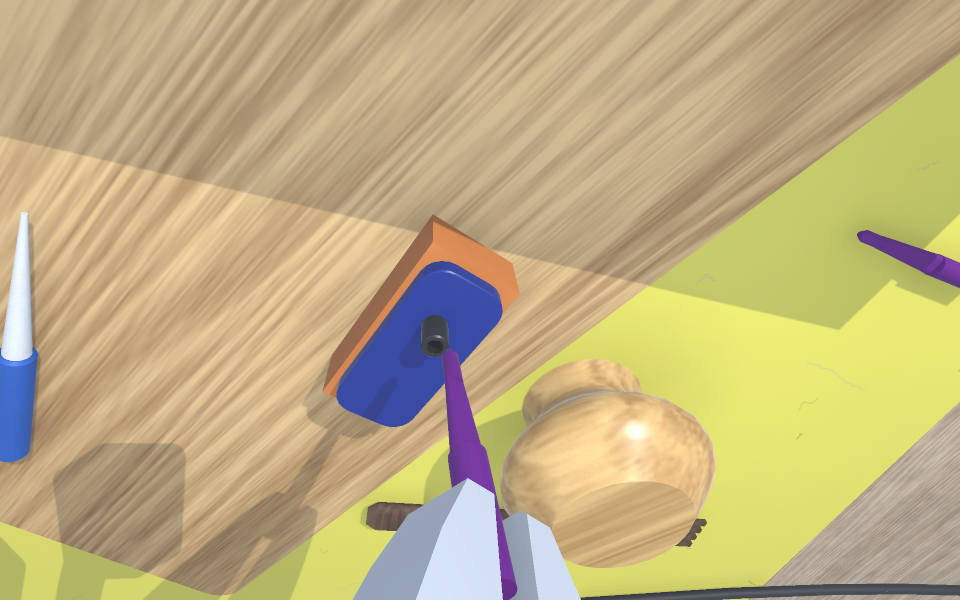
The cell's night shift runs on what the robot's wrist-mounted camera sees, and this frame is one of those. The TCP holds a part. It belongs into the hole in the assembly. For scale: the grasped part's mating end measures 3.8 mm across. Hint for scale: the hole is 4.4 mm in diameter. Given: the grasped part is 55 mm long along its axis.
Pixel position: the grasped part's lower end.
(448,352)
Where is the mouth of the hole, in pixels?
(434,347)
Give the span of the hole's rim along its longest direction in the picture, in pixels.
17 px
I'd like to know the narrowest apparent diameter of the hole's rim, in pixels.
13 px
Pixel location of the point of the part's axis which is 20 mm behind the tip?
(459,413)
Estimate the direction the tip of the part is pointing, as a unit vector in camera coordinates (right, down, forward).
[-0.16, -0.51, 0.85]
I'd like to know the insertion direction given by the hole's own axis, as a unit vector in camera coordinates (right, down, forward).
[-0.07, -0.55, 0.83]
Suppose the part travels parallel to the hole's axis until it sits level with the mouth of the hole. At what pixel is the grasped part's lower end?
(447,323)
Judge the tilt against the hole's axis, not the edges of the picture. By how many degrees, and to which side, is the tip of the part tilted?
5° to the left
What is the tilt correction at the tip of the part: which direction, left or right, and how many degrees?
Right, 5°
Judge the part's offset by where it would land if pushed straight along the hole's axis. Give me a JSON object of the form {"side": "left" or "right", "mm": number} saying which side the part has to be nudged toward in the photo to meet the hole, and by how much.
{"side": "left", "mm": 3.3}
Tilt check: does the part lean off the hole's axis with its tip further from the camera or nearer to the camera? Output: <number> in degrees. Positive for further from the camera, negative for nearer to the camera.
+3
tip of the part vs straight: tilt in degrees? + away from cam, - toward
+3°
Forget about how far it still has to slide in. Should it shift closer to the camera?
No
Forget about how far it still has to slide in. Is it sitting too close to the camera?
Yes
